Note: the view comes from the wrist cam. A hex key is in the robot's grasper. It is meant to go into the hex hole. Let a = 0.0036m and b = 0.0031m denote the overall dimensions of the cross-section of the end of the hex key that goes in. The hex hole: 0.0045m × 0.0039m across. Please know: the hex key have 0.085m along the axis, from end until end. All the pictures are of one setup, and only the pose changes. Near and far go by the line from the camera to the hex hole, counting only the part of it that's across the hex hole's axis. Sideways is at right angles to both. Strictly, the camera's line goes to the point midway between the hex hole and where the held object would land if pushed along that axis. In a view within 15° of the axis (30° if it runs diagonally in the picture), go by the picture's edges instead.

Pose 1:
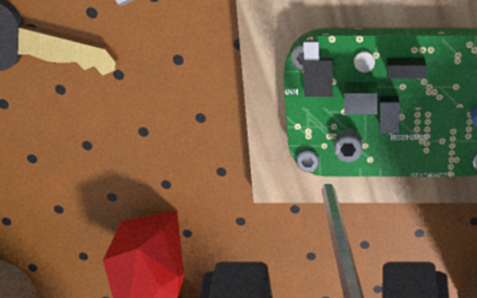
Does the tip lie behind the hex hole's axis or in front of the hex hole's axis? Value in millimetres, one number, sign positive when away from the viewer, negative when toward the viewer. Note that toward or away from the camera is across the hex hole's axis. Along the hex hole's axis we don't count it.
4

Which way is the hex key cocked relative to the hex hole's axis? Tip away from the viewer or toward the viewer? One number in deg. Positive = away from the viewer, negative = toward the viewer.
9

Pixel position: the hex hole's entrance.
[348, 149]

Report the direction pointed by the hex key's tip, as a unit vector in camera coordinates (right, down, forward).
[-0.13, -0.37, 0.92]

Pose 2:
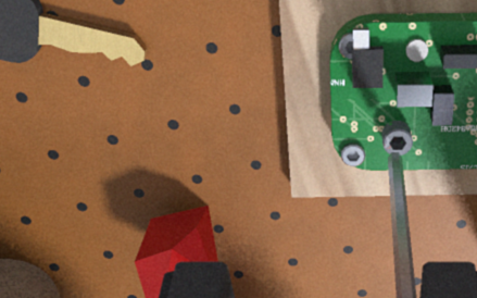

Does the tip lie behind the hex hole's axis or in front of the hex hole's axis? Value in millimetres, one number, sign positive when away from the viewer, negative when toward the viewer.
1

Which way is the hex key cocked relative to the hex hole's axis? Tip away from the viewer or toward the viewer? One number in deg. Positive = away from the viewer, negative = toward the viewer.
4

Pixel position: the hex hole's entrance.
[397, 143]

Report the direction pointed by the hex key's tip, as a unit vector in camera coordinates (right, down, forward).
[0.00, -0.49, 0.87]

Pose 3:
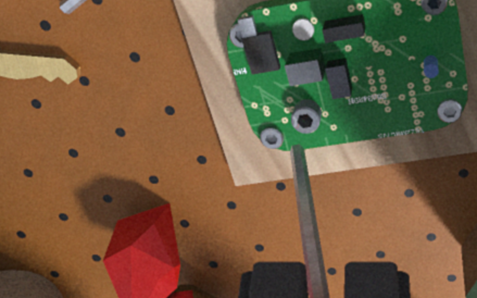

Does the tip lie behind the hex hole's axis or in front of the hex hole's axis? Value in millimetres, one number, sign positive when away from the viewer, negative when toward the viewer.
0

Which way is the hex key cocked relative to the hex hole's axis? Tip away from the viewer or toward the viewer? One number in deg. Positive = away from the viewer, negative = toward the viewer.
5

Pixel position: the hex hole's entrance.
[305, 121]

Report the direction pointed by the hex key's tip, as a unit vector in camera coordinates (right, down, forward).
[-0.15, -0.52, 0.84]

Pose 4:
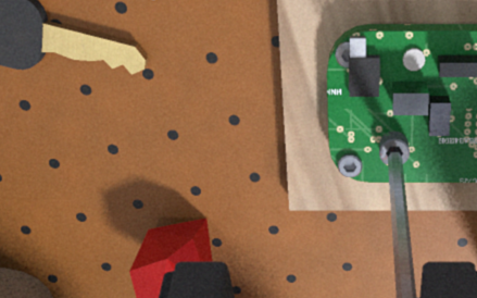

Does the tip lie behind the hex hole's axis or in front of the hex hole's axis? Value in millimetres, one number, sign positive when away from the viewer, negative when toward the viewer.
0

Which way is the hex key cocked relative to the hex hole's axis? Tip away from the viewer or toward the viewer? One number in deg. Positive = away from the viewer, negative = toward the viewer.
0

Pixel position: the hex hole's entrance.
[394, 153]

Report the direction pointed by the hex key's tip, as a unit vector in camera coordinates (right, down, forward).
[0.00, -0.49, 0.87]

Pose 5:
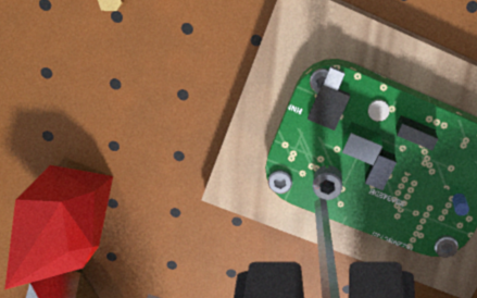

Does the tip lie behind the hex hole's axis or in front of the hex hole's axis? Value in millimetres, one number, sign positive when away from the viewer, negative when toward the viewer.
3

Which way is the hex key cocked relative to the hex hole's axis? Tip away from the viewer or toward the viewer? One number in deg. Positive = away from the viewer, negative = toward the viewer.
9

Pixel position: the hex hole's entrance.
[327, 187]

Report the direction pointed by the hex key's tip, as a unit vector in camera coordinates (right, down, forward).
[-0.09, -0.31, 0.95]

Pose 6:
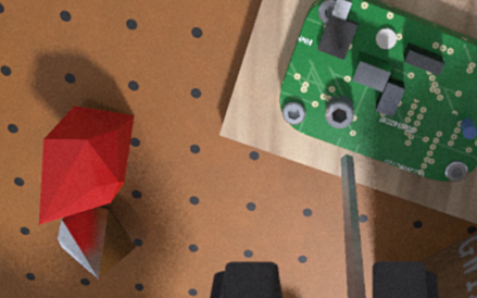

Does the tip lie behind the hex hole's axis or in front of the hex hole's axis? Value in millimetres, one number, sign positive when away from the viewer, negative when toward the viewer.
4

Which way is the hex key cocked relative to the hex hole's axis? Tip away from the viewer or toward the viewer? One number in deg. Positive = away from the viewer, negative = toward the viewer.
2

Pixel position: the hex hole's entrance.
[339, 115]

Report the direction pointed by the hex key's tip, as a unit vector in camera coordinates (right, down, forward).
[-0.05, -0.48, 0.88]

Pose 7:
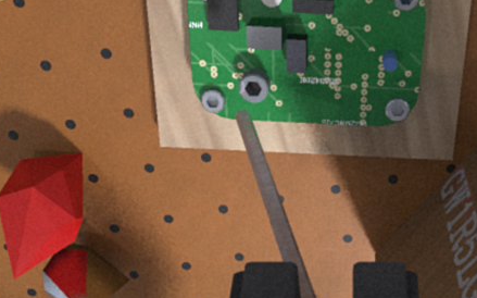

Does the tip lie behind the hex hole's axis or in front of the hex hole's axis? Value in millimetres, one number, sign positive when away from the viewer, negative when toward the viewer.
0

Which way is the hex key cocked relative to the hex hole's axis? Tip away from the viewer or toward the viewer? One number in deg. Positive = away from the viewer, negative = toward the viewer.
-3

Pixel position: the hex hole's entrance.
[253, 89]

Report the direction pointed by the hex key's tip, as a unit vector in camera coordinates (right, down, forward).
[-0.30, -0.63, 0.72]

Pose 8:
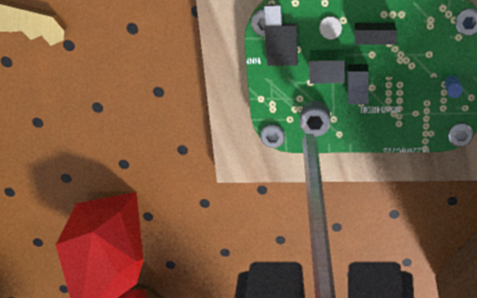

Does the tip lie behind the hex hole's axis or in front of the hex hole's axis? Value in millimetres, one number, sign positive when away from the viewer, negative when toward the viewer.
2

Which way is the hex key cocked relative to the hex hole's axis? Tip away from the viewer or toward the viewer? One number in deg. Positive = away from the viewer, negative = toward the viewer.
-3

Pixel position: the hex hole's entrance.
[314, 122]

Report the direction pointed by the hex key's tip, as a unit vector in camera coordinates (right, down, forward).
[-0.11, -0.55, 0.82]
